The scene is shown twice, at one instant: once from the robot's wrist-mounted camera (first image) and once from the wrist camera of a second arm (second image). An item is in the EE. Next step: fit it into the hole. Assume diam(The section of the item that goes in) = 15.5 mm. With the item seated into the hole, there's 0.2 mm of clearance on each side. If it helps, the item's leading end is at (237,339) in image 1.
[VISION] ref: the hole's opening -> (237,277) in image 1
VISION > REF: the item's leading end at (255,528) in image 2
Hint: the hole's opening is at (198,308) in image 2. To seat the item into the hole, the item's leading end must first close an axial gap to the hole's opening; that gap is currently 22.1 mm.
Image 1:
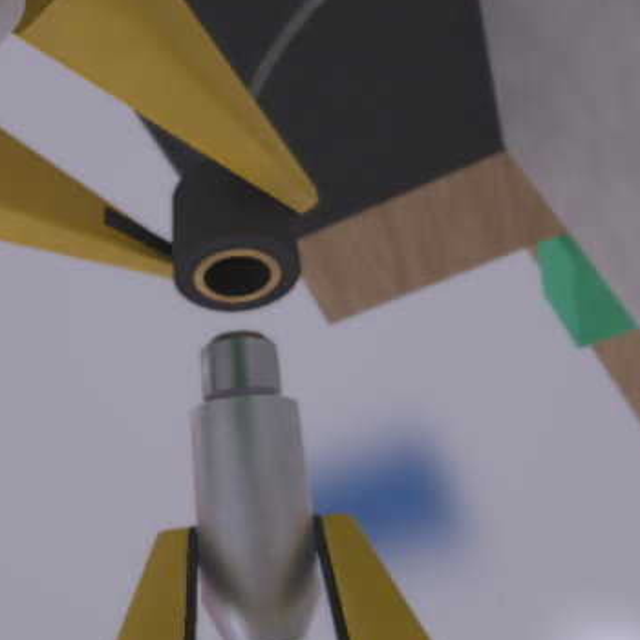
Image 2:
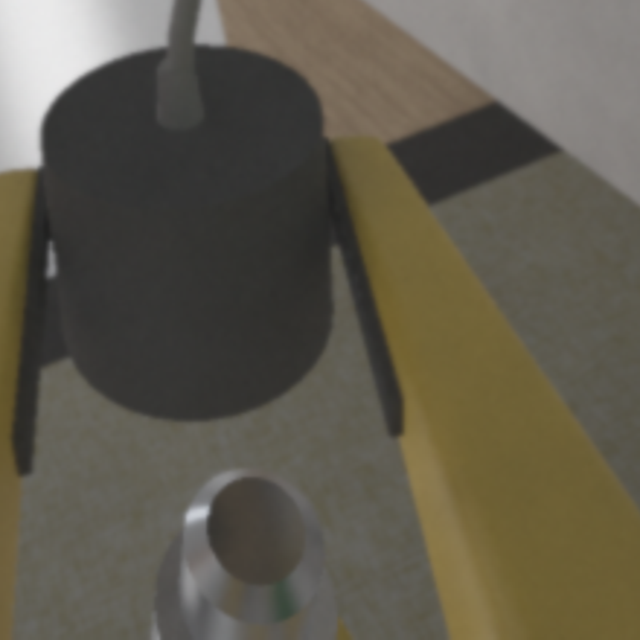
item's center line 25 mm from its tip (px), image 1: (249,468)
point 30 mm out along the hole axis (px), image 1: (248,394)
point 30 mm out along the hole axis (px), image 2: (217,523)
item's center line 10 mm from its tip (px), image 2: (248,582)
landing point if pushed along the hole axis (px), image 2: (242,359)
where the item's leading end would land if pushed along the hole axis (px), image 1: (230,254)

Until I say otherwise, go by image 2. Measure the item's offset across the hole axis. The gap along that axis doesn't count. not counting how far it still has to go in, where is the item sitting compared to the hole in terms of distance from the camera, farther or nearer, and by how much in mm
nearer, 7.5 mm

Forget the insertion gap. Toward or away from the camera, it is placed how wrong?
Too much toward the camera

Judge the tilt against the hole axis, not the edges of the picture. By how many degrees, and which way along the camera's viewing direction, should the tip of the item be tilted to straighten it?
11° away from the camera

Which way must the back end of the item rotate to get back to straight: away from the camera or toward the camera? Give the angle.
Toward the camera, 11°

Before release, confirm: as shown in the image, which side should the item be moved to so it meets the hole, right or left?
Left

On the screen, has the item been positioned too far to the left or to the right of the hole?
It has been positioned too far to the right.
